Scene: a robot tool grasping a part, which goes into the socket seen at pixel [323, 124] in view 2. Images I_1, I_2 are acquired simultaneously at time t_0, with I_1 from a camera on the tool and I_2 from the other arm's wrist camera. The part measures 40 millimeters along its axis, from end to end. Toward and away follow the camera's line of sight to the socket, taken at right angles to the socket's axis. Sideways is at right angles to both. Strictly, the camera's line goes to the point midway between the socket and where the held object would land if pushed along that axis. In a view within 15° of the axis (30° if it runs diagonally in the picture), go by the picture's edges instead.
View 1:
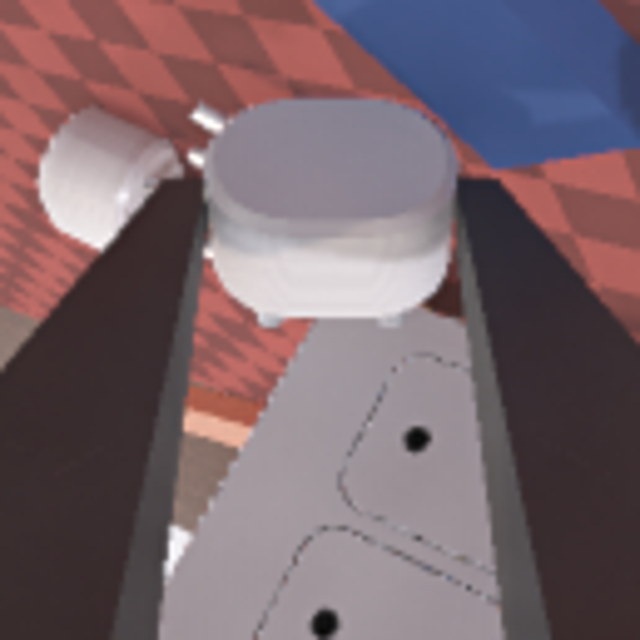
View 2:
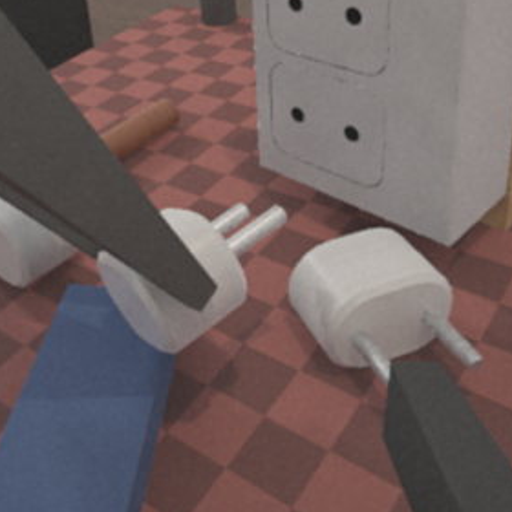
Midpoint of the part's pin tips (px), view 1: x=330, y=318
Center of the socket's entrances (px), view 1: x=463, y=459
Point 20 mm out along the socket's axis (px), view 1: x=442, y=413
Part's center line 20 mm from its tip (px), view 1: x=330, y=242
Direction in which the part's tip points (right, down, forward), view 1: [0.00, 0.70, 0.72]
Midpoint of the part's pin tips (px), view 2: x=262, y=210
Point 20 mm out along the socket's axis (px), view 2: x=280, y=151
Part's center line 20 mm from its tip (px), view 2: x=198, y=256
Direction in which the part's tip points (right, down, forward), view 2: [0.81, -0.48, 0.34]
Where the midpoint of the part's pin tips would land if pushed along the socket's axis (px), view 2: x=367, y=138
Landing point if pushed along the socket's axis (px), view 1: x=391, y=430
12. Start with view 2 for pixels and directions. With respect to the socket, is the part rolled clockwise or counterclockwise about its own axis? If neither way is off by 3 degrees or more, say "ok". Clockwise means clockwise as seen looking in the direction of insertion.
Counterclockwise
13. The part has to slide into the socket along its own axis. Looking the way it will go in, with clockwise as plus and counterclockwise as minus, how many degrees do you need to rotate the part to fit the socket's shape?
+30°
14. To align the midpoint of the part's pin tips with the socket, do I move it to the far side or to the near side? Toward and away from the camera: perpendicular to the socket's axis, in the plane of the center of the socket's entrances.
Far side
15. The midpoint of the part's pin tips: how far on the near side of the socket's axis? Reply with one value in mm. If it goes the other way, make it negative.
+10.6
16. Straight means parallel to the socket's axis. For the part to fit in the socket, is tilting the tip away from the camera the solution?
Yes
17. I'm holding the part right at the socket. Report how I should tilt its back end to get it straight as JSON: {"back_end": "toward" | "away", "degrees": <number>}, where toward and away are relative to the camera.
{"back_end": "toward", "degrees": 15}
